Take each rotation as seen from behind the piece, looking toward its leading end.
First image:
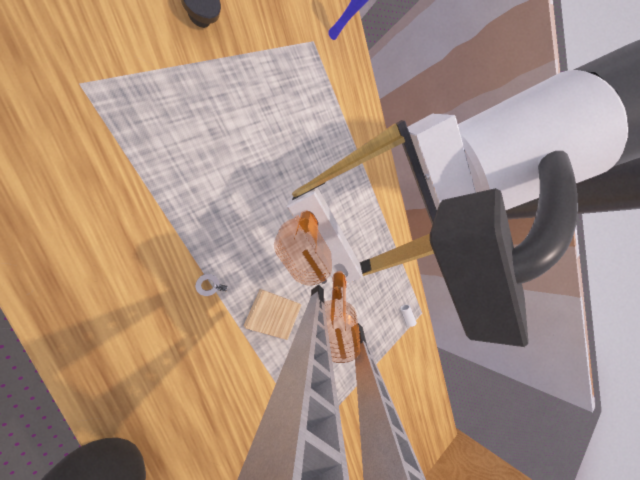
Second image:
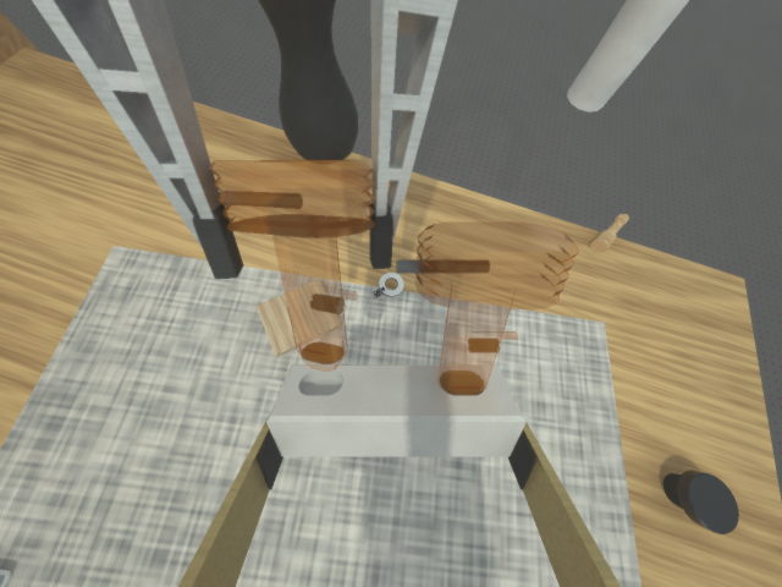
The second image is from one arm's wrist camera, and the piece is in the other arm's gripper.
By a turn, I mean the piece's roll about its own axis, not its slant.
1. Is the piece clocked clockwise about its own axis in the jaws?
yes
